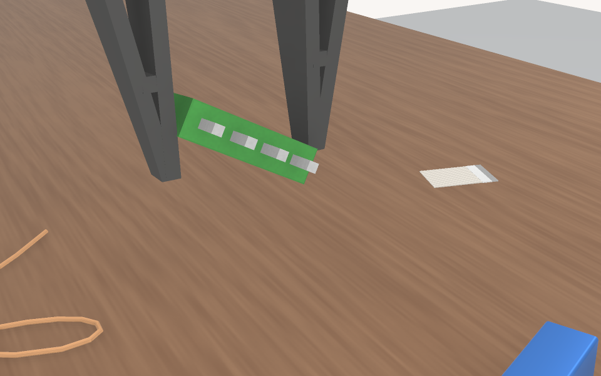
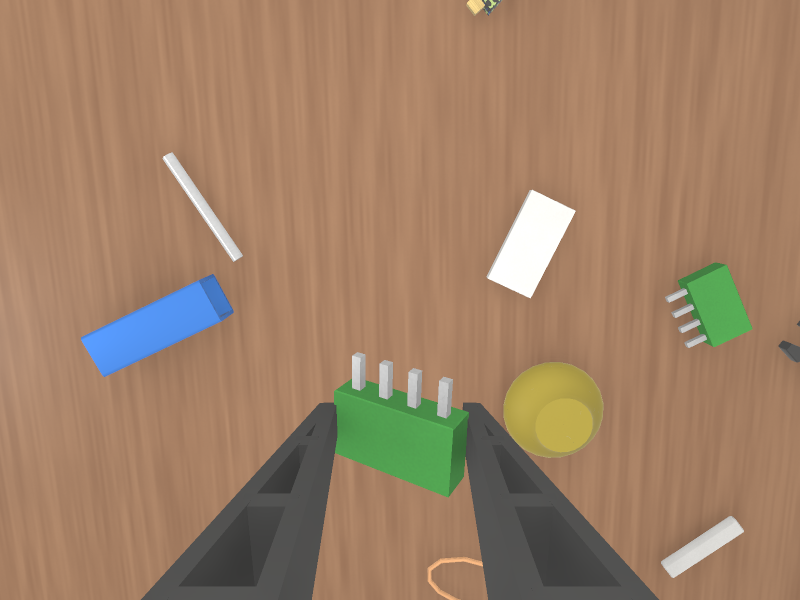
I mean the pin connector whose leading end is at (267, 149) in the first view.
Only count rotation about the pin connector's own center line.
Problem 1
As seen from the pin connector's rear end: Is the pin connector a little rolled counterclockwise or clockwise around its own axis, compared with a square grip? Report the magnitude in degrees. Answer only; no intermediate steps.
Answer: 30 degrees counterclockwise

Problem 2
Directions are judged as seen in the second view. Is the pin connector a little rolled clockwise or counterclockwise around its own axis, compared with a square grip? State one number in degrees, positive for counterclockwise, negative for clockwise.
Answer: -30

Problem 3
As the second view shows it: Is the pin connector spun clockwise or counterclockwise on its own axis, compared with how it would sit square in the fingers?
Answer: clockwise
